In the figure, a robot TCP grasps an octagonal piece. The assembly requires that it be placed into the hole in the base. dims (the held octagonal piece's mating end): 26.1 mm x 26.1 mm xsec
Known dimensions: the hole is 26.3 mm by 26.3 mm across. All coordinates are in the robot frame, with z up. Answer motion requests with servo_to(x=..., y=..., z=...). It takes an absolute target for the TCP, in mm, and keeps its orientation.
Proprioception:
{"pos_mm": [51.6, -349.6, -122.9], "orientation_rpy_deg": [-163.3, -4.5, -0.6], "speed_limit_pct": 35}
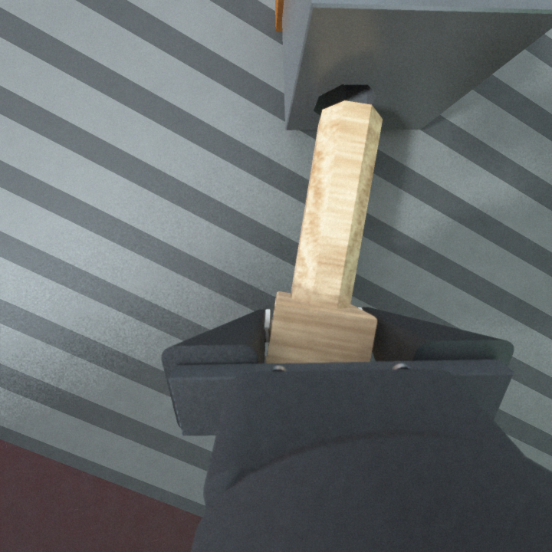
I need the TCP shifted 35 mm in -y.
servo_to(x=51.6, y=-384.6, z=-122.9)

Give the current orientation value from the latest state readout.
[-163.3, -4.5, -0.6]
